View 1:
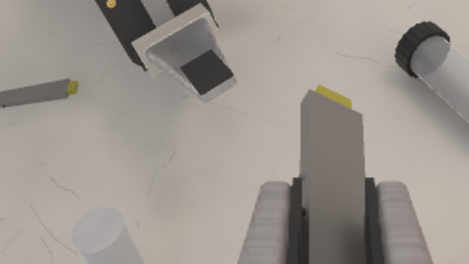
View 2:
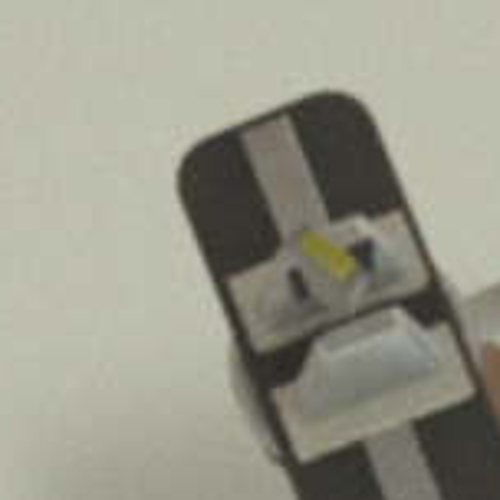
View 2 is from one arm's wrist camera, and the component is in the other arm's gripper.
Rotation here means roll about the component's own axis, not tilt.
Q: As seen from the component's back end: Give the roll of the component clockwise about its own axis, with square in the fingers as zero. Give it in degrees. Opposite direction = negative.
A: 29
